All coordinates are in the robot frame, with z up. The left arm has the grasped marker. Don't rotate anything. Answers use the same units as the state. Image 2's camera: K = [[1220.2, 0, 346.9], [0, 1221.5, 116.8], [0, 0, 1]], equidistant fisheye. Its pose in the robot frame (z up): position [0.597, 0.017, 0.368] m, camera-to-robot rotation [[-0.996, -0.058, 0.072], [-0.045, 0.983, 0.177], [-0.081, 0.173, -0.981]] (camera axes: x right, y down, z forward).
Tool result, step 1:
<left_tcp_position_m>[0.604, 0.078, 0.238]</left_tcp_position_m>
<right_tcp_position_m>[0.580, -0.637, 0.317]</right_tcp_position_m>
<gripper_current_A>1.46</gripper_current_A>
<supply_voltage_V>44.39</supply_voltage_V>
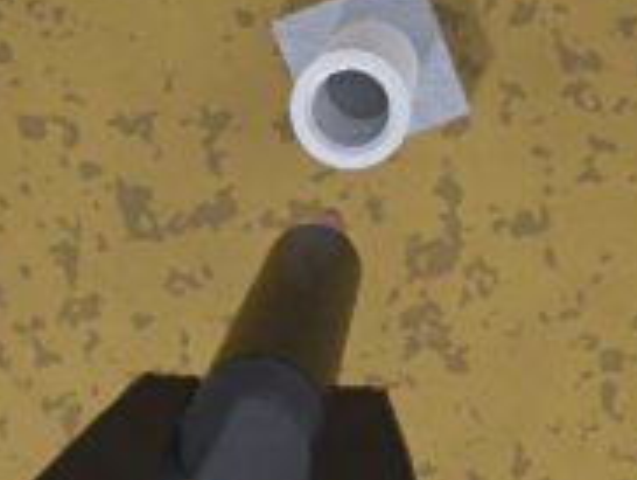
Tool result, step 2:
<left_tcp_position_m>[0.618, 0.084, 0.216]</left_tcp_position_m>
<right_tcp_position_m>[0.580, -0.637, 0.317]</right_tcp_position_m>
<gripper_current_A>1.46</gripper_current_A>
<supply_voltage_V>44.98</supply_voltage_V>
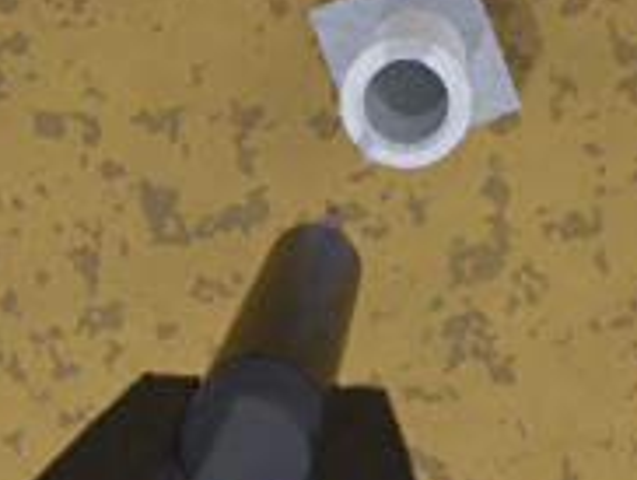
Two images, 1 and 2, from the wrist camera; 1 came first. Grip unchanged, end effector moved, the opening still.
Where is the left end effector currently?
[0.618, 0.084, 0.216]

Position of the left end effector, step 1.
[0.604, 0.078, 0.238]

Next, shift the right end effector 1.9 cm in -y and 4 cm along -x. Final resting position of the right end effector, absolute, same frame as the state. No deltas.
[0.540, -0.656, 0.317]

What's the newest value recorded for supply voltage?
44.98 V
